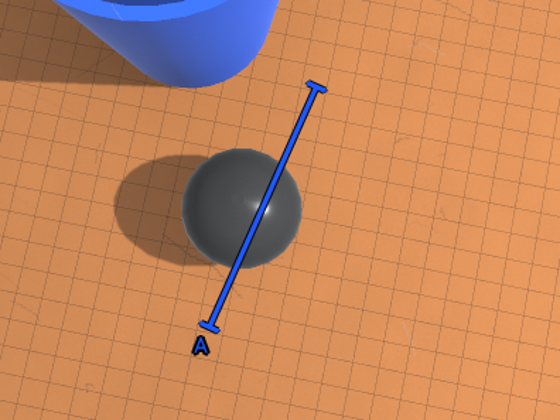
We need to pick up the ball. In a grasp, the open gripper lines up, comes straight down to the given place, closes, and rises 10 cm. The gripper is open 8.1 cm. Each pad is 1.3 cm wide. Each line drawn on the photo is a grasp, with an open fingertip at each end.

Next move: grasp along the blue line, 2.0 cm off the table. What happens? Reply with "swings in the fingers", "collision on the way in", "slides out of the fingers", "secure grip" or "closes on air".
secure grip
